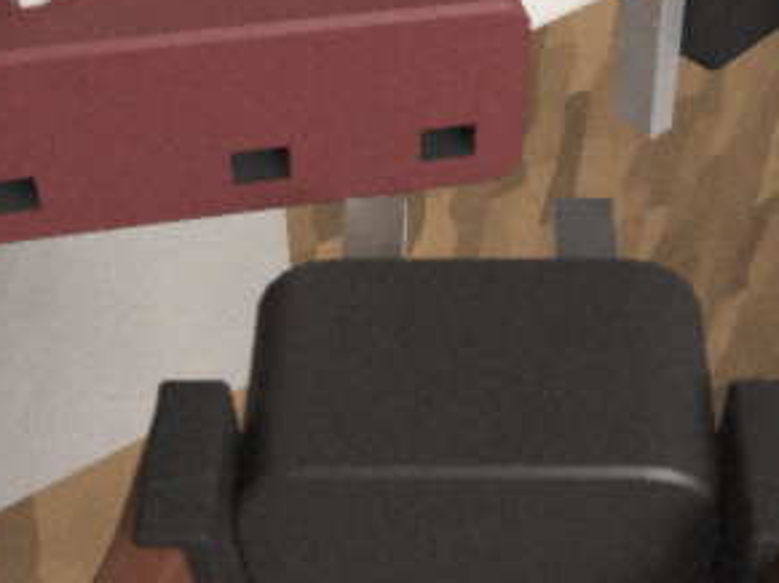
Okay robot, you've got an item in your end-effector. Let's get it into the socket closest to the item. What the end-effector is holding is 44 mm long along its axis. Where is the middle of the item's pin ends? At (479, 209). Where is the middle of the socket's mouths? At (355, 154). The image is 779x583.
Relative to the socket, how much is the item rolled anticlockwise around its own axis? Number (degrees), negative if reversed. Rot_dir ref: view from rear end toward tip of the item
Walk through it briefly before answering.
Across its tip, its midline runs from (347, 209) to (610, 209)
Matched to the socket, that would run from (347, 204) to (610, 213)
So it's rolled about 3° anticlockwise
=> 3
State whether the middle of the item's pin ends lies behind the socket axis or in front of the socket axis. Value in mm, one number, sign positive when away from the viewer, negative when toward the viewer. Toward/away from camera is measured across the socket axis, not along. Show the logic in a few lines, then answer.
Tip at (479, 209), socket at (355, 154)
Gap along the axis ≈ 17.9 mm
Pushed straight in, it lands at (440, 113)
Its miss has a component of 8.8 px toward the viewer
Scale that way ≈ 7.21 px/mm
Offset = 8.8 / 7.21 = 1.2 mm
=> -1.2
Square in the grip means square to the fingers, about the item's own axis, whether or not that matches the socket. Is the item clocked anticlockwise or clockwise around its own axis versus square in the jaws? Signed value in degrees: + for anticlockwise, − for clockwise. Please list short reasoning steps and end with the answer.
Across its tip, its midline runs from (347, 209) to (610, 209)
Square in the fingers, that would run from (347, 209) to (610, 209)
So it's rolled about 0°
=> 0
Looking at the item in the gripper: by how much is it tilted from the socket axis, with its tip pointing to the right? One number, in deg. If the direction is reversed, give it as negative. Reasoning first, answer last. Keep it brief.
Tip at (479, 209)
30 mm back along its center line: (479, 426)
If it were straight, that would be at (557, 405)
The difference has a component of 80.8 px to the left
At about 10.58 px/mm, that's 80.8 / 10.58 = 7.6 mm
Its rear end leans asin(7.6 / 30) = 15° that way, so its tip points to the right
=> 15
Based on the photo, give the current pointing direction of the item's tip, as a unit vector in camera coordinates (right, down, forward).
[0.00, -0.82, 0.57]
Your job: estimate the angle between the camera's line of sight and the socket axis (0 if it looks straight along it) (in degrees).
37 degrees
